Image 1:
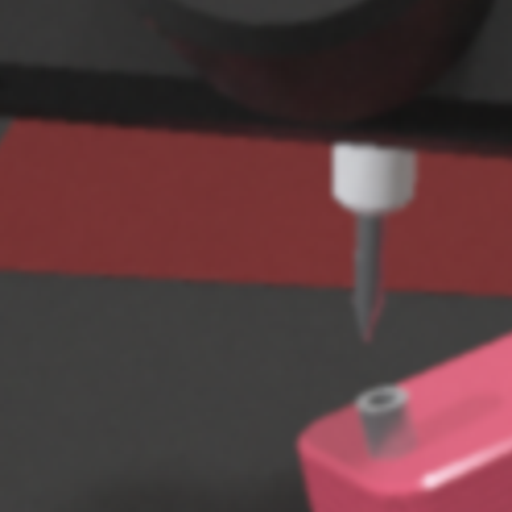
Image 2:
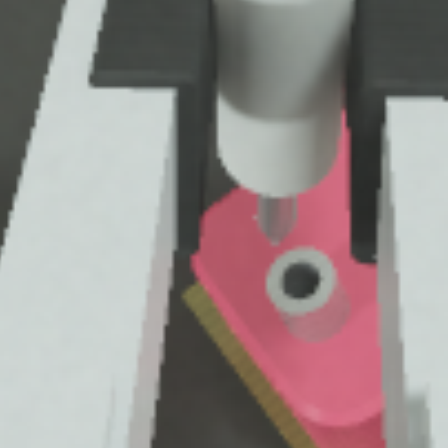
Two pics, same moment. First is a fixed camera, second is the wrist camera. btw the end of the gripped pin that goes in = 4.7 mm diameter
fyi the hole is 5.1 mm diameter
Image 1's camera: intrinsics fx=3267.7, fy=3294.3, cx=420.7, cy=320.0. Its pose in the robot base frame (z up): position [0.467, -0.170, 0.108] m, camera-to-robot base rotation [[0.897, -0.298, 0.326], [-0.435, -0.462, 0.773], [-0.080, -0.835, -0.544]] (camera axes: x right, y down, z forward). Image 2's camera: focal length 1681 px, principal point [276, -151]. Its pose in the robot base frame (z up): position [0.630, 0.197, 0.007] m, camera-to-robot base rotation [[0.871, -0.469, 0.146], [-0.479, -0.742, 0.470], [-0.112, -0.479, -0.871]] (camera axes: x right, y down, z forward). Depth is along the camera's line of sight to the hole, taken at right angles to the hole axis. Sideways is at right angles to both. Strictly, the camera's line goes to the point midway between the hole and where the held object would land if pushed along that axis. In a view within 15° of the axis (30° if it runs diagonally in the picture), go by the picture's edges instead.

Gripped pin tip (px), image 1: [365, 340]
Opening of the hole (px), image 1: [382, 399]
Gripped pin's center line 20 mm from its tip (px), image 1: [371, 230]
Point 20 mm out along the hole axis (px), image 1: [359, 291]
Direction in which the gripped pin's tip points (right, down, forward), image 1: [-0.05, 0.90, 0.43]
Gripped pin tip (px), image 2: [275, 243]
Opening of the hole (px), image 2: [300, 280]
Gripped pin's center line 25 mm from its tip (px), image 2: [278, 149]
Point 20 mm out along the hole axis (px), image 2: [263, 211]
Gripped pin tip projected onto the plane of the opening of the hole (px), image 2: [295, 279]
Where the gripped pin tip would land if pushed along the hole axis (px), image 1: [378, 399]

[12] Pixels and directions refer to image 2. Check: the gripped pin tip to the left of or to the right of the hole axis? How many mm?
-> 0.6 mm left

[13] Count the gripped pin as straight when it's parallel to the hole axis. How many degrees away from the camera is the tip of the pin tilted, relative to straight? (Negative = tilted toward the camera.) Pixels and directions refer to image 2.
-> 7°

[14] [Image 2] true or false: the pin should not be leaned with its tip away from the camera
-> true

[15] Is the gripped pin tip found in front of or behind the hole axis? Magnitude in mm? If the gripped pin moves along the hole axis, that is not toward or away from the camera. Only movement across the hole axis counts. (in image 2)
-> 0.4 mm behind
